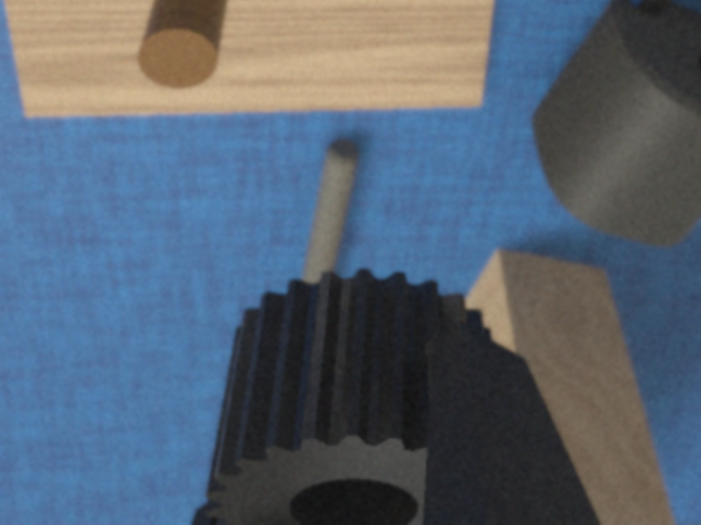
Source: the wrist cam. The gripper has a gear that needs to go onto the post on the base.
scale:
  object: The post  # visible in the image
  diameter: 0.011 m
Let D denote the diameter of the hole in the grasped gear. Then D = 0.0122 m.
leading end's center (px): [364, 343]
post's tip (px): [177, 59]
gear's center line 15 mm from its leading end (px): [354, 504]
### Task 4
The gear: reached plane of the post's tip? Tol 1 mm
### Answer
no
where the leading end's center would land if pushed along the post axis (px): [358, 74]
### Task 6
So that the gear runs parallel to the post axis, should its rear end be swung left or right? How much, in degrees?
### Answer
right, 4°
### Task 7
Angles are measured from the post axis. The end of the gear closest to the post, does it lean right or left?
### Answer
It leans right.
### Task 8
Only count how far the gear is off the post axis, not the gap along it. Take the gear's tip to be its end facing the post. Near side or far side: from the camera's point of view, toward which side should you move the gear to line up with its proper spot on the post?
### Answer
Near side
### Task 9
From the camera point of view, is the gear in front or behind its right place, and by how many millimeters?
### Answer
Behind, 1 mm
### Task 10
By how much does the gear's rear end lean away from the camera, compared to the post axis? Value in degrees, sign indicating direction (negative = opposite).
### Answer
5
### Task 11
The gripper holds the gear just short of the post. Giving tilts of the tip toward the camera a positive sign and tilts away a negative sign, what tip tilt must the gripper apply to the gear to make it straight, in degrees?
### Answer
-5°
